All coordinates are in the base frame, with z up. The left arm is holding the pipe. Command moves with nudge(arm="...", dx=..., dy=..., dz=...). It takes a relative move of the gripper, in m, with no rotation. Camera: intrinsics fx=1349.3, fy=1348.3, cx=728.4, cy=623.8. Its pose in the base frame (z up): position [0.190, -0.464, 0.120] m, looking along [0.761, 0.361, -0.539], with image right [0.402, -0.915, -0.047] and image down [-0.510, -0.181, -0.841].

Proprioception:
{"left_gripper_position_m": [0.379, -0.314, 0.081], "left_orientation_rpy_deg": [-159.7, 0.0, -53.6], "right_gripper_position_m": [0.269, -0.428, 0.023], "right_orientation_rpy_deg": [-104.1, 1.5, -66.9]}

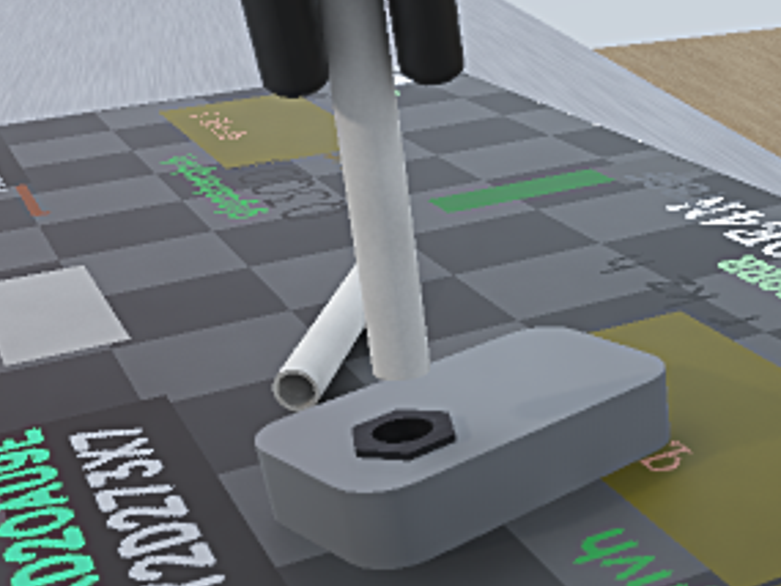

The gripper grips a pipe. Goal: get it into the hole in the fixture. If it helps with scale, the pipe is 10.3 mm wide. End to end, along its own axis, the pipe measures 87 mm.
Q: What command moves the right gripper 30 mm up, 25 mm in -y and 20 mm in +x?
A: nudge(arm="right", dx=0.020, dy=-0.025, dz=0.030)
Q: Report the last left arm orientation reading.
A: [-159.7, 0.0, -53.6]
